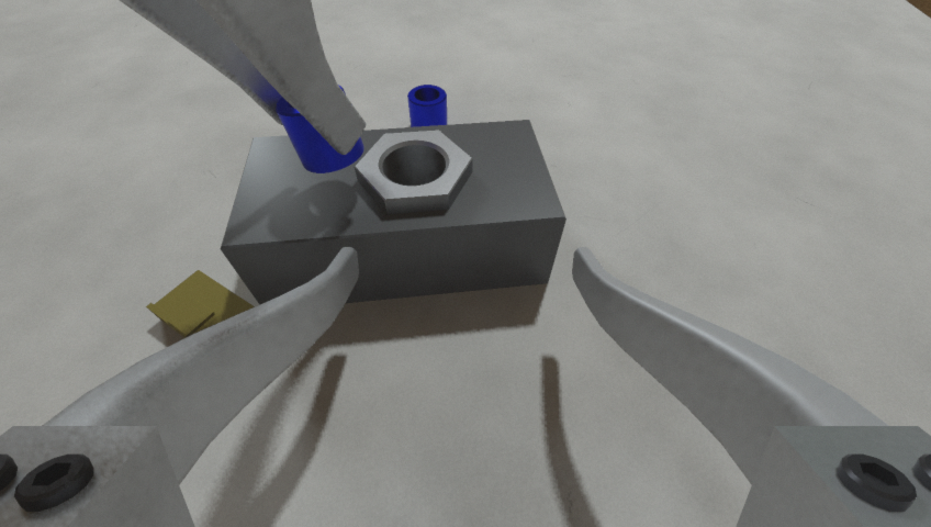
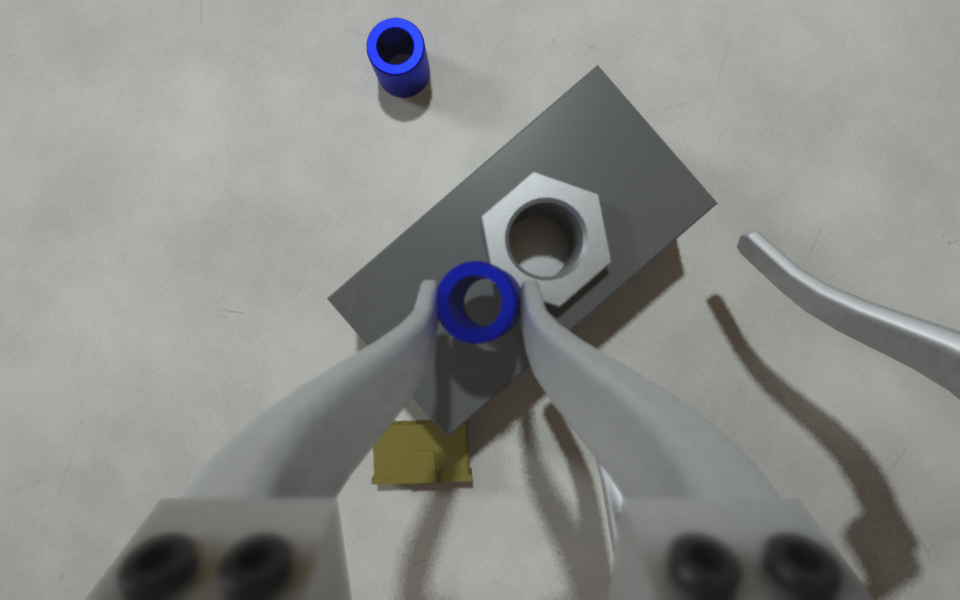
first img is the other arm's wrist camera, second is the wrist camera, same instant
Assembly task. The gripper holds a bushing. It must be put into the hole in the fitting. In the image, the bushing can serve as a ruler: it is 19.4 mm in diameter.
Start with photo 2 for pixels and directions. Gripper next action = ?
Swing the bushing's tail end 10° right, pivoting on its leading end. Move the bushing 17 mm right and 18 mm up in the image. Then slide it straight in.
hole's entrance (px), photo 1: (414, 161)
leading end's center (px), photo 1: (333, 154)
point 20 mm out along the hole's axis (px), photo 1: (407, 107)
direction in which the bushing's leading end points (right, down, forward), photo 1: [0.14, 0.68, 0.72]
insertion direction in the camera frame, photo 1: [-0.01, 0.61, 0.79]
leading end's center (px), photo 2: (487, 302)
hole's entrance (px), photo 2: (546, 238)
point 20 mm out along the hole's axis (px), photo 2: (557, 228)
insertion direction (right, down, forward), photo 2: [0.00, 0.01, 1.00]
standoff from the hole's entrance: 7 mm
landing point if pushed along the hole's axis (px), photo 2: (487, 302)
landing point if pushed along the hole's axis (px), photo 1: (338, 172)

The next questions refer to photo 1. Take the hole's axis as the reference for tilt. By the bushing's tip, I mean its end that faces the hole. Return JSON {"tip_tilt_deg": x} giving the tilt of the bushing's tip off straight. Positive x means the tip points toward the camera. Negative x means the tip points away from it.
{"tip_tilt_deg": 8}

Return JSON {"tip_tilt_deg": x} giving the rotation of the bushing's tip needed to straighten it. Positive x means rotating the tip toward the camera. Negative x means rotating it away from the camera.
{"tip_tilt_deg": -8}

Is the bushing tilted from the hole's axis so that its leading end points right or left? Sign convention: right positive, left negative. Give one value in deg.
7
